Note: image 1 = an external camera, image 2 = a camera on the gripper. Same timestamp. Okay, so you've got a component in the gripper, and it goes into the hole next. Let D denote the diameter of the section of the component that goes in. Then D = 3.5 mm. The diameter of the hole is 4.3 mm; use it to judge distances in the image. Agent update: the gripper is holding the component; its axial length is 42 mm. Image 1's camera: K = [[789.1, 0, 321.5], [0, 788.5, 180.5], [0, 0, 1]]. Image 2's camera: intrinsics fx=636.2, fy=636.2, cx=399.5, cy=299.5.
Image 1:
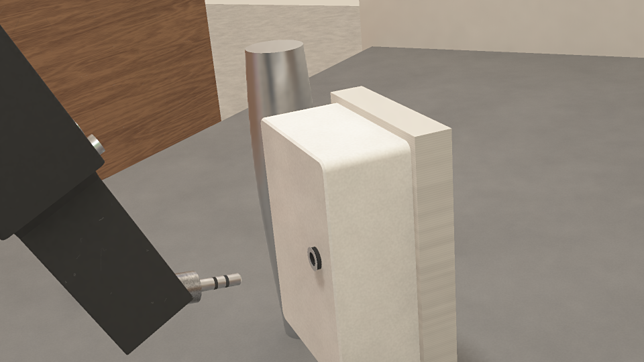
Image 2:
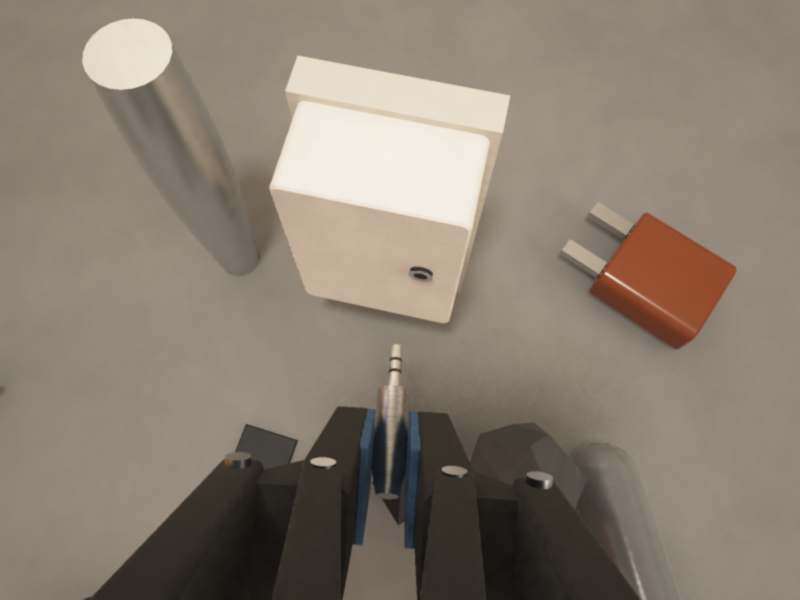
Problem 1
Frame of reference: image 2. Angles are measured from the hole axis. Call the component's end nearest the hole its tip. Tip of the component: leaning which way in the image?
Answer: Left
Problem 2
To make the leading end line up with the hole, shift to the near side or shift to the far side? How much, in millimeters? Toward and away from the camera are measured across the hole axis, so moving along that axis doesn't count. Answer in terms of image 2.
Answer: Near side, 1 mm
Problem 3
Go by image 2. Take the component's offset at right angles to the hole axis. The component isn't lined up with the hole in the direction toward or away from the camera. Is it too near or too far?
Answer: Too far
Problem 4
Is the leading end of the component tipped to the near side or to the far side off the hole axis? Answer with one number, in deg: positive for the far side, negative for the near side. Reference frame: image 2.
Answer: 11
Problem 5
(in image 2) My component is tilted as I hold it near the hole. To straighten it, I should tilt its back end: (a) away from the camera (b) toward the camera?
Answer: a
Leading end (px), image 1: (239, 278)
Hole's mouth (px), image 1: (312, 259)
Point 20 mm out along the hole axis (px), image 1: (248, 276)
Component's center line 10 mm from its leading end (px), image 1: (208, 284)
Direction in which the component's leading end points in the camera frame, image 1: [0.84, -0.09, 0.54]
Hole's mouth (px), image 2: (420, 276)
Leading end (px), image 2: (396, 346)
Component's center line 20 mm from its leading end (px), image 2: (392, 412)
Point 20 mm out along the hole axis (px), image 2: (405, 339)
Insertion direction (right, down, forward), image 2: [0.22, -0.91, 0.34]
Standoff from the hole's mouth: 22 mm
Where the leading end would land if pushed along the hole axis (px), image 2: (413, 276)
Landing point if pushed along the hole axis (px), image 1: (310, 259)
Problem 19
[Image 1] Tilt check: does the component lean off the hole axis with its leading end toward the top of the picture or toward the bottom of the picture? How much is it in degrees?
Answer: Down, 5 deg
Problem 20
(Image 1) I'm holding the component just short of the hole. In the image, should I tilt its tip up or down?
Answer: Up
